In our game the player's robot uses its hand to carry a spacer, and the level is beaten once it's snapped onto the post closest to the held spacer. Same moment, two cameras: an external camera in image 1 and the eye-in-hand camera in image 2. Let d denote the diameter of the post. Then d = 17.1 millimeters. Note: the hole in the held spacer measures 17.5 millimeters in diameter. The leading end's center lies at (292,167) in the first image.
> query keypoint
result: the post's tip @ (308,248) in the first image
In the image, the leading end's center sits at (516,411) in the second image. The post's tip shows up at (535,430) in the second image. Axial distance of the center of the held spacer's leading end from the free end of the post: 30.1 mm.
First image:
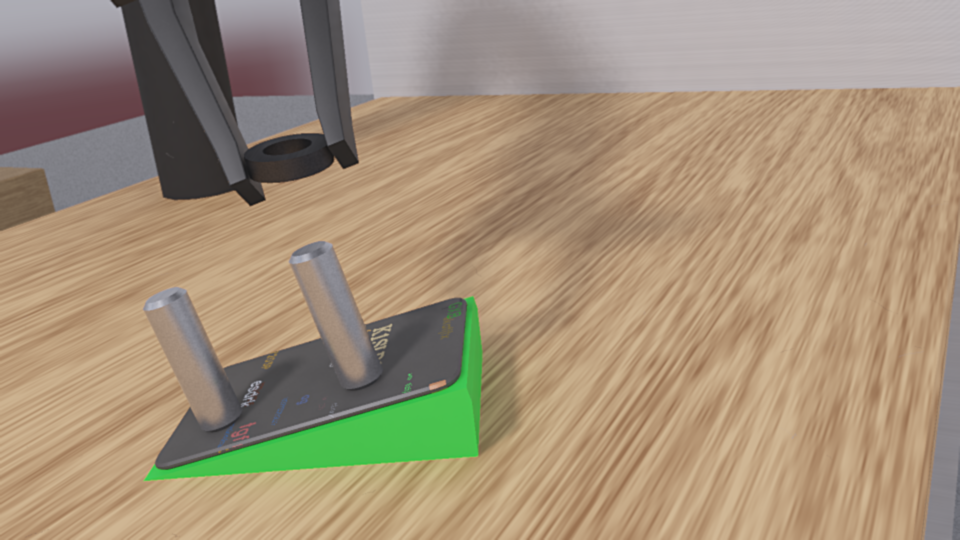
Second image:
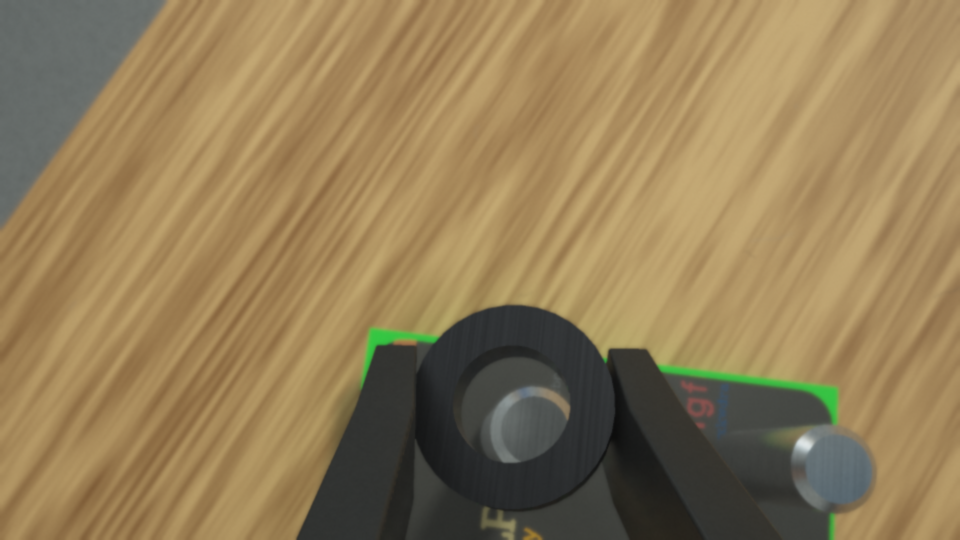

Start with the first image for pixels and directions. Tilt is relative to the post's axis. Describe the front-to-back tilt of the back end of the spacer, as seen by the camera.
Leaning toward the camera
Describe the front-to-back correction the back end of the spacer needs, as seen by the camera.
Leaning away from the camera
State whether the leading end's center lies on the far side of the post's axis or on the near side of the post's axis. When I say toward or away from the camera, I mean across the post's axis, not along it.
Near side
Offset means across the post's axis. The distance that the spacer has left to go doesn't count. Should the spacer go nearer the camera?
No
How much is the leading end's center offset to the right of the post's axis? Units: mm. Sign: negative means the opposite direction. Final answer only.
6
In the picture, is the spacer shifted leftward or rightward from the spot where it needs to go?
It's shifted rightward.
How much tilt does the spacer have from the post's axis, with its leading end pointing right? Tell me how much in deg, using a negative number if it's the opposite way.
-9
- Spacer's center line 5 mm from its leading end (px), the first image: (289,154)
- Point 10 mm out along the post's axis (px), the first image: (298,223)
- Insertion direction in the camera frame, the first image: [0.32, 0.89, 0.31]
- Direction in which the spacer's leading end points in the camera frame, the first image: [0.14, 0.90, 0.42]
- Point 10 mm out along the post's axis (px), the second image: (540,428)
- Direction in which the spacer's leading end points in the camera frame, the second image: [0.14, 0.33, 0.93]
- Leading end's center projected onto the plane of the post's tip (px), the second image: (504,419)
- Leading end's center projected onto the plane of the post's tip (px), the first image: (323,244)
